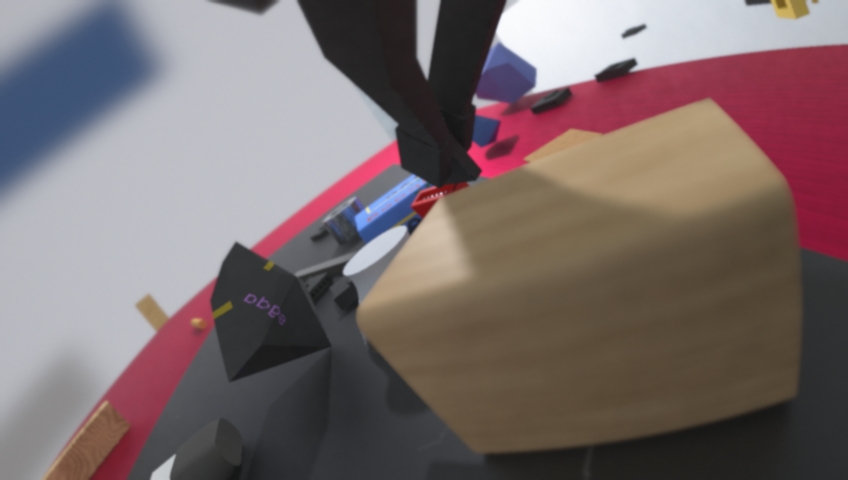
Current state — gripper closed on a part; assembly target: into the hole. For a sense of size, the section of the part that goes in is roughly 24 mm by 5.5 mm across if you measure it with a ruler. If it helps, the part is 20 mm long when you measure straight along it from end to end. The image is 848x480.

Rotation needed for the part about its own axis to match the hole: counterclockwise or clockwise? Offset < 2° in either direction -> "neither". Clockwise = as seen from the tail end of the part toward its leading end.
counterclockwise

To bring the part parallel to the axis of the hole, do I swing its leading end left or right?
right

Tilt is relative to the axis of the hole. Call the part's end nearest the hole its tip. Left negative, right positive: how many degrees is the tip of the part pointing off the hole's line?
-2°

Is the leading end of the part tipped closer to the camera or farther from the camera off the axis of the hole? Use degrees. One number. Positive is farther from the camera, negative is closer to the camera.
2

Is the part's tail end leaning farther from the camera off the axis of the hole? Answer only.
no

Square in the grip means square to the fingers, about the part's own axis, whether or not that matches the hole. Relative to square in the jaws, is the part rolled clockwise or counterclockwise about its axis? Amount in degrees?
1° counterclockwise

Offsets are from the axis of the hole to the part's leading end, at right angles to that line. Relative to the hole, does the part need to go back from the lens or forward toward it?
Back from the lens, 10.6 mm.

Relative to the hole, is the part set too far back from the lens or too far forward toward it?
Too far forward toward the lens, 10.6 mm.
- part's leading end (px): (459, 179)
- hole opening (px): (434, 192)
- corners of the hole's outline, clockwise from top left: (420, 193), (456, 181), (449, 192), (414, 202)
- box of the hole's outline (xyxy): [414, 181, 456, 202]
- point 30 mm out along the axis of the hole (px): (381, 141)
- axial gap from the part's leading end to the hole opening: 0.7 mm
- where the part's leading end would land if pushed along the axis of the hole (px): (460, 180)
